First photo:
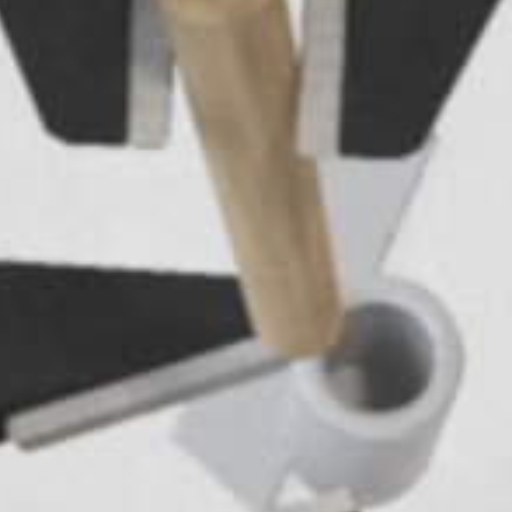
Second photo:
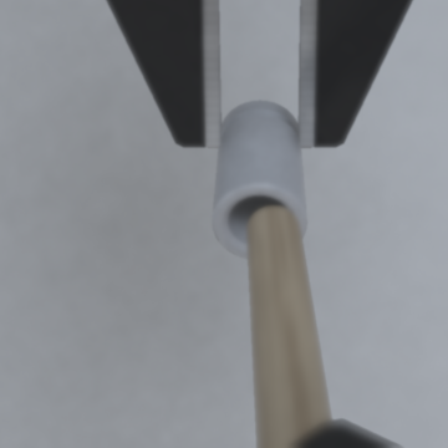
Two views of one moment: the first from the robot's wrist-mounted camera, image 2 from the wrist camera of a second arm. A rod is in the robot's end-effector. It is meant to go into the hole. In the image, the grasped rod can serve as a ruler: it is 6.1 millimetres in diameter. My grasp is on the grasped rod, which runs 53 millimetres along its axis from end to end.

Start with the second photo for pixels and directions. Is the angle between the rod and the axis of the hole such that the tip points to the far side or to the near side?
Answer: far side
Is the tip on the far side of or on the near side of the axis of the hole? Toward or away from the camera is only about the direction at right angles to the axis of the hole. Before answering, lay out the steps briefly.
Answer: The second photo: tip at (273, 229), hole at (259, 224)
The first photo: tip at (298, 317), hole at (379, 353)
Let g be the gap along the axis, d the offset away from the second photo's camera, and s the offset to the right in the second photo
s ≈ 1.7 mm
In the second photo it looks 0.5 mm out along the axis: 0.6 g + 0.8 d - 0.01 s = 0.5
In the first photo it looks -5.9 mm across the axis (right is positive): 0.84 d - 0.54 s = -5.9
Solving: g = 8.8 mm, d = -5.9 mm
Answer: near side
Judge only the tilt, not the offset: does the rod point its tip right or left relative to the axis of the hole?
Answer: left
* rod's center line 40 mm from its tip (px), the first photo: (242, 80)
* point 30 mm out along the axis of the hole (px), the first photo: (417, 209)
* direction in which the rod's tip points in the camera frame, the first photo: [0.11, 0.41, 0.91]
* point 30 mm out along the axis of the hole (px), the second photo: (259, 414)
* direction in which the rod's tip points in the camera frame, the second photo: [-0.04, -0.39, 0.92]
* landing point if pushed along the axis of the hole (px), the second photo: (272, 186)
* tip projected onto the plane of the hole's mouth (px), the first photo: (293, 354)
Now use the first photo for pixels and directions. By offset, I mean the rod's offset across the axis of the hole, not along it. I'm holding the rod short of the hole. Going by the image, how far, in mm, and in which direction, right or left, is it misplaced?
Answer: 6.0 mm, left
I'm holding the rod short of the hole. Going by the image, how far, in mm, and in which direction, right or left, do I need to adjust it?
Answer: 6.0 mm, right
